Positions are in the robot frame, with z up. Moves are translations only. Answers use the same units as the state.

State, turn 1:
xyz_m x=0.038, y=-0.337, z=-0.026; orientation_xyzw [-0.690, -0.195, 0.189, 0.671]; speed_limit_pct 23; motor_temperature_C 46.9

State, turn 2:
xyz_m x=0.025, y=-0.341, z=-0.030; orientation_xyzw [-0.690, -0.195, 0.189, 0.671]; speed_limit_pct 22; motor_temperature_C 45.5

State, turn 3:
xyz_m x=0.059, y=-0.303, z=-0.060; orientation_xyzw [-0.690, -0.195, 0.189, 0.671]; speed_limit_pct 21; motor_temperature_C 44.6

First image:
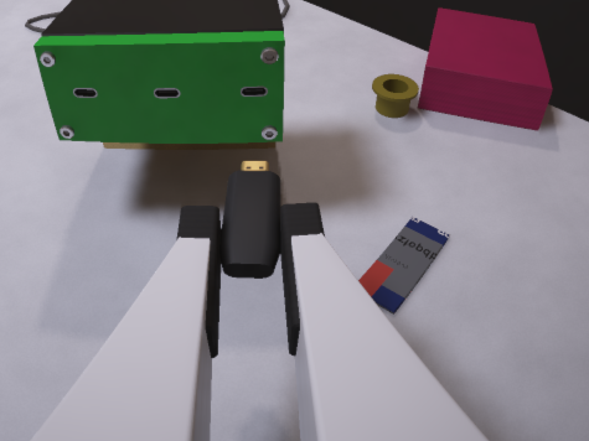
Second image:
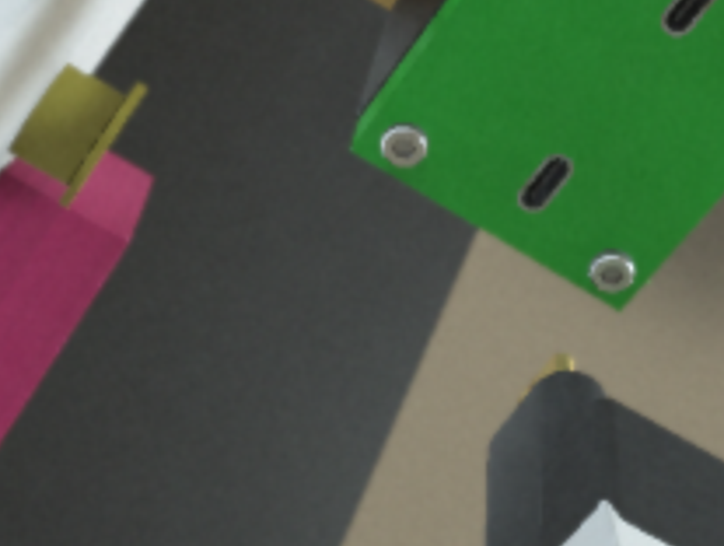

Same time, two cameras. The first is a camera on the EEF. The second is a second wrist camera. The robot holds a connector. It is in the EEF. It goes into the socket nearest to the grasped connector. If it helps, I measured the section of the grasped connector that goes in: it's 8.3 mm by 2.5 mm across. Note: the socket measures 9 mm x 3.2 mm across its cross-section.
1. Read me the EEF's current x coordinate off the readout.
0.059 m
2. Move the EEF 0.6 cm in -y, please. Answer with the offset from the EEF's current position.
x=0.000, y=-0.006, z=0.000
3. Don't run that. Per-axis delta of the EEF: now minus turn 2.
x=0.034, y=0.038, z=-0.030
